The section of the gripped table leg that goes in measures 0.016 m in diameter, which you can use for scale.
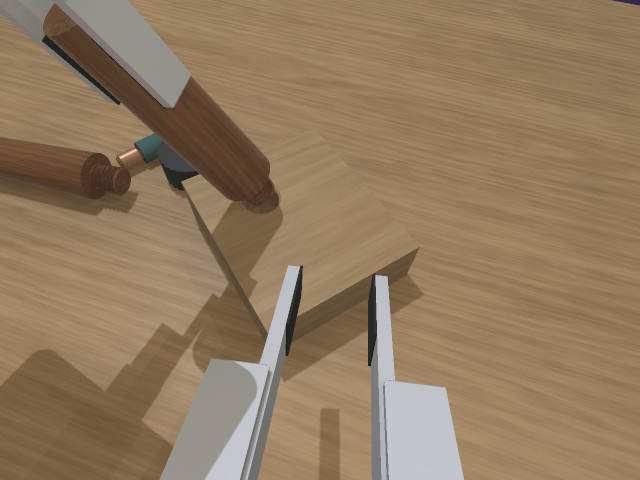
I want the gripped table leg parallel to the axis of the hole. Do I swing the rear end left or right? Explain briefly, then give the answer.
Tip at [261, 192]
50 mm back along its center line: [198, 130]
If it were straight, that would be at [249, 109]
The difference has a component of 54.0 px left
At about 2.61 px/mm, that's 54.0 / 2.61 = 20.7 mm
Its rear end leans asin(20.7 / 50) = 24° that way, so its tip points right
Answer: Right

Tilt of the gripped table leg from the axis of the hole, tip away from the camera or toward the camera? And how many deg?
Away, 5°

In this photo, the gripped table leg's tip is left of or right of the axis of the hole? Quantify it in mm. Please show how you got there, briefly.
Tip at [261, 192], hole at [261, 198]
Gap along the axis ≈ 5.0 mm
Pushed straight in, it lands at [262, 198]
Its miss has a component of 0.2 px right
Scale that way ≈ 1.98 px/mm
Offset = 0.2 / 1.98 = 0.1 mm
Answer: Right, 0.1 mm

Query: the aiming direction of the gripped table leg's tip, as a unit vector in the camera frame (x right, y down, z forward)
[0.36, 0.37, 0.86]

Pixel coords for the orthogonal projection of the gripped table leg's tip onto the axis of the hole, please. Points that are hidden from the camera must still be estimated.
[261, 192]
